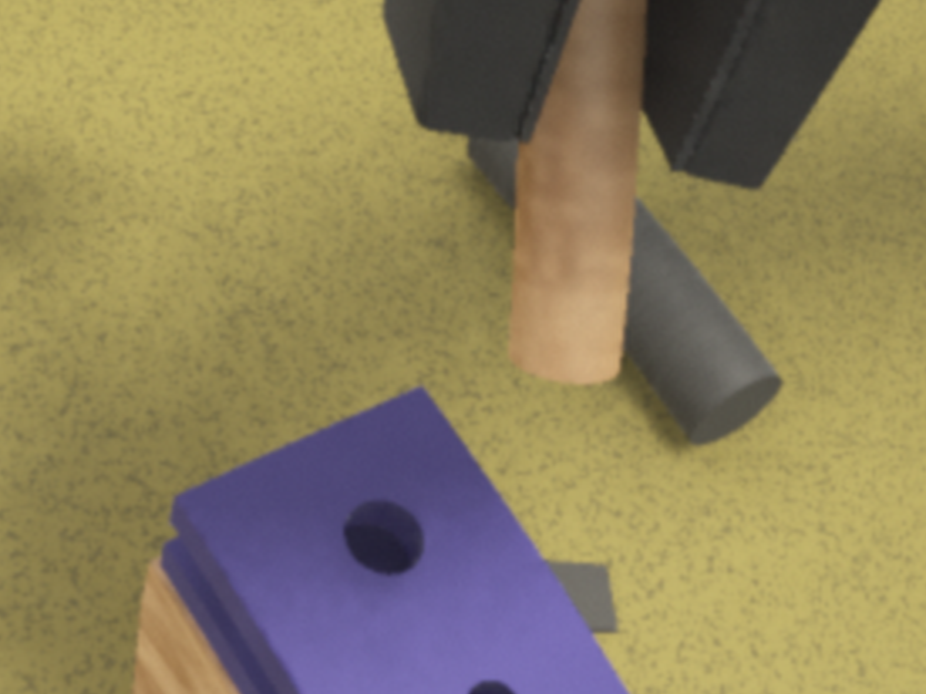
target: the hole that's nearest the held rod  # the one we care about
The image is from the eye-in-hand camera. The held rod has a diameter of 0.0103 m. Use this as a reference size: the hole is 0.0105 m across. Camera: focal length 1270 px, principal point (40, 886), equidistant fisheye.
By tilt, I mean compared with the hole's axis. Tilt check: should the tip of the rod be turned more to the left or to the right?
left
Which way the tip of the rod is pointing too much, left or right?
It points too much to the right.
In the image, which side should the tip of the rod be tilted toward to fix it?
Left
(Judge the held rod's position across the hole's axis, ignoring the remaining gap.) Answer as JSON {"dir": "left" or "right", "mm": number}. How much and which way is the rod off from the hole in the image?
{"dir": "right", "mm": 4}
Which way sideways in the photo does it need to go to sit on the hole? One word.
left
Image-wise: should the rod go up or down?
Up
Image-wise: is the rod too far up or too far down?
Too far down
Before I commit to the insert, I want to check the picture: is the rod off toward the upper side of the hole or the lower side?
It's off toward the lower side in the picture.
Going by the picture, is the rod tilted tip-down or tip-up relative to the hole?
tip-down
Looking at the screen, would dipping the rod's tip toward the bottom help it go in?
No
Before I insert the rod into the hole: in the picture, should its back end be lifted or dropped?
Dropped
